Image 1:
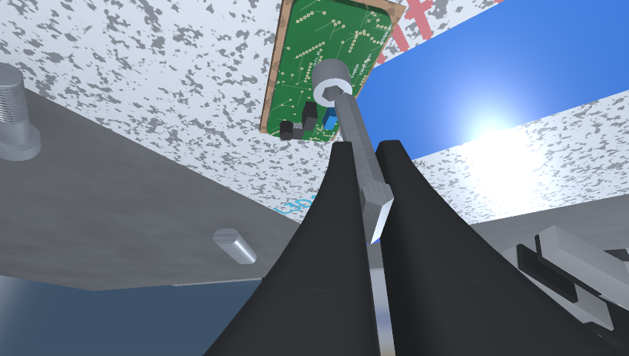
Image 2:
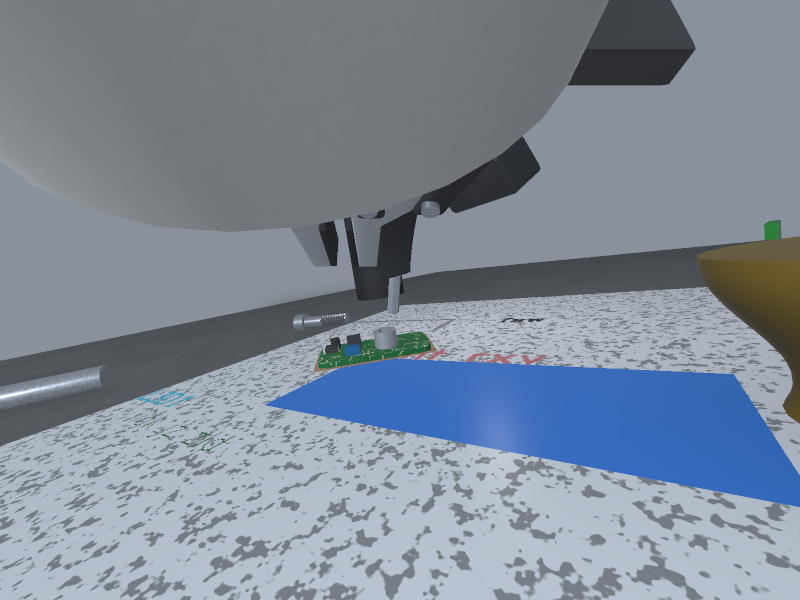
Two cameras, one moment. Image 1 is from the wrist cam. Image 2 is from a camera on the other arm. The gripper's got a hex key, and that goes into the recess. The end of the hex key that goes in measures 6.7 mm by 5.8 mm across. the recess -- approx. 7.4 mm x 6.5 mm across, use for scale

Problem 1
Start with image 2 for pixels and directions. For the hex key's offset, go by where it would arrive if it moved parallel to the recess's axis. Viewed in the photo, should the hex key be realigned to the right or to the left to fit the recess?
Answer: Left

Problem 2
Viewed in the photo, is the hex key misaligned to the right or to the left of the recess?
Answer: Right

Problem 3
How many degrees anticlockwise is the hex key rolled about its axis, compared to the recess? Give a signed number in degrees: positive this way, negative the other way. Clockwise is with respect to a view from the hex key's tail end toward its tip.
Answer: +15

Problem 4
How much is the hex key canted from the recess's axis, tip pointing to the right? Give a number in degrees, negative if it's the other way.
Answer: -11

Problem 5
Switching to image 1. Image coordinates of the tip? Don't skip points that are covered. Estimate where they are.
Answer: [344, 101]

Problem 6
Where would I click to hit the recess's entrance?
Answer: [332, 93]

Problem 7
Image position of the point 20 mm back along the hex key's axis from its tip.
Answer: [359, 149]

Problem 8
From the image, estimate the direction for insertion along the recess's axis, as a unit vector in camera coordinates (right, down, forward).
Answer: [-0.07, -0.87, 0.50]

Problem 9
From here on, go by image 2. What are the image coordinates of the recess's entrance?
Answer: [384, 330]

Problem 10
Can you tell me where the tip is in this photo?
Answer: [393, 312]

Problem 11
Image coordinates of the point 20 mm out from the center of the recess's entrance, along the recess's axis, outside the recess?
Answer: [378, 294]

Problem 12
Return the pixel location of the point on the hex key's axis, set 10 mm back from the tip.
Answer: [394, 294]

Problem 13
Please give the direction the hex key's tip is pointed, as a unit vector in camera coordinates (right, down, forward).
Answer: [-0.05, 0.98, 0.17]

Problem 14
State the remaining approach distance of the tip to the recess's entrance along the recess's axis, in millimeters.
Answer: 9 mm

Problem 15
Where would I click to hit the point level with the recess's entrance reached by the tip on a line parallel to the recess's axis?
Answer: [395, 328]

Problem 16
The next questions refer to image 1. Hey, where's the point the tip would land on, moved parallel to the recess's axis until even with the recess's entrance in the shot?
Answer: [340, 79]
